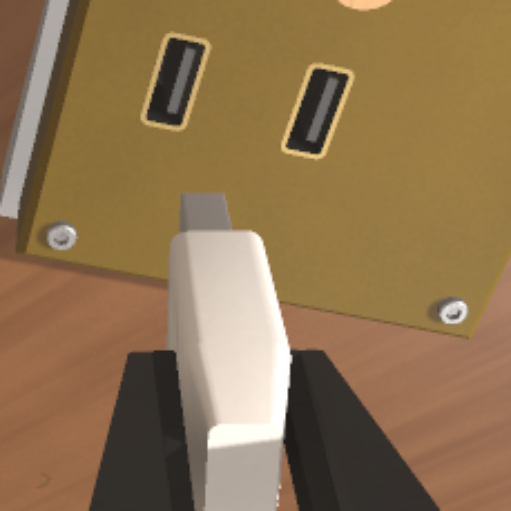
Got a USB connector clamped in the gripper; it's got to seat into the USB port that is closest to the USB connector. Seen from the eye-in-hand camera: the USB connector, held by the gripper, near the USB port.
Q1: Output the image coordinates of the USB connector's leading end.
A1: (200, 240)
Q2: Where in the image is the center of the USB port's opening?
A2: (175, 82)
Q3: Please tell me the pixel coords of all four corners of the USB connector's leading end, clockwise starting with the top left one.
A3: (180, 191), (224, 191), (219, 286), (177, 287)
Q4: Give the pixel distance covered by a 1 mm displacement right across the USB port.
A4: 7.6
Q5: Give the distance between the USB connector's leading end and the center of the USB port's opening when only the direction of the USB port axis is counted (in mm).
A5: 37.3 mm
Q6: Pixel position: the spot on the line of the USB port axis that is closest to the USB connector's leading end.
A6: (202, 240)
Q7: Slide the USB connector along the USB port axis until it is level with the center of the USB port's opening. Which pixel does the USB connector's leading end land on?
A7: (173, 82)
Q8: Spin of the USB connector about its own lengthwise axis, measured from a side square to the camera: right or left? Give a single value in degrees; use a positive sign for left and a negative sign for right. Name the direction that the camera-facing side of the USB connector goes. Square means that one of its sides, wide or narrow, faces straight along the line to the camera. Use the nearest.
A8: -10
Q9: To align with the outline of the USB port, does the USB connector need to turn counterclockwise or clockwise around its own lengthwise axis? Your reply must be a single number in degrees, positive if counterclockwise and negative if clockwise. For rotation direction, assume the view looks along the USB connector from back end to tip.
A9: -14
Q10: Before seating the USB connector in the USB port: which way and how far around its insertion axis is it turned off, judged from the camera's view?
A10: counterclockwise 14°
